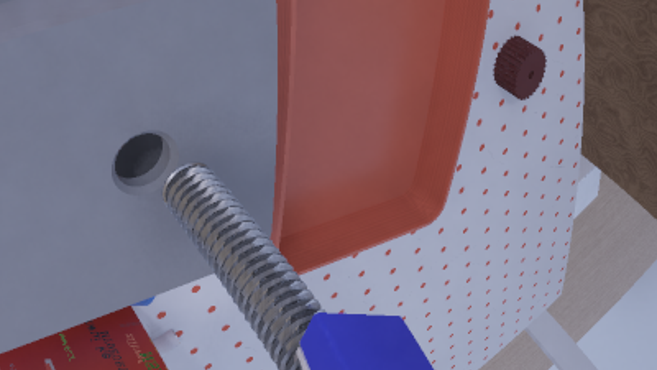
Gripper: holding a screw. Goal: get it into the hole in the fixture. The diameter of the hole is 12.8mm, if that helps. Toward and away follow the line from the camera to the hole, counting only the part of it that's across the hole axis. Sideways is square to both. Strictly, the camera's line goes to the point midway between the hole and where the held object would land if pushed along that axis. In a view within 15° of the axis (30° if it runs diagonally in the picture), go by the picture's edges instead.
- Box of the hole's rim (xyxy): [117, 136, 173, 190]

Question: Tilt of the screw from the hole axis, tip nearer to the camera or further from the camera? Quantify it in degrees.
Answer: 1° nearer
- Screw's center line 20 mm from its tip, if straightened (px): x=238, y=244
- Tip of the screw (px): x=186, y=185
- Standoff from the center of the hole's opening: 8 mm

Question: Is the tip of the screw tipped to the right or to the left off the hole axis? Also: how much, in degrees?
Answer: 2° right
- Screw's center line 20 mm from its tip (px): x=235, y=247
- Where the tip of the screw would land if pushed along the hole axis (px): x=168, y=164
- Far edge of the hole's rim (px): x=161, y=180
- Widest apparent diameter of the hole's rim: 61 px
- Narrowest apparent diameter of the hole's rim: 47 px
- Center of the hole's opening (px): x=145, y=163

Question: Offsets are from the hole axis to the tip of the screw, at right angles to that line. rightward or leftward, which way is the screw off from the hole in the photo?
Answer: rightward

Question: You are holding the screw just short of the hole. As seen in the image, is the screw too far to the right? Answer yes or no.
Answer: Yes

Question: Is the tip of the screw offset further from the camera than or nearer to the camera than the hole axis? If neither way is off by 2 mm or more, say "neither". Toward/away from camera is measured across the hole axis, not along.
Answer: Further

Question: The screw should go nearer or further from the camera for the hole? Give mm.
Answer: Nearer, 4 mm.
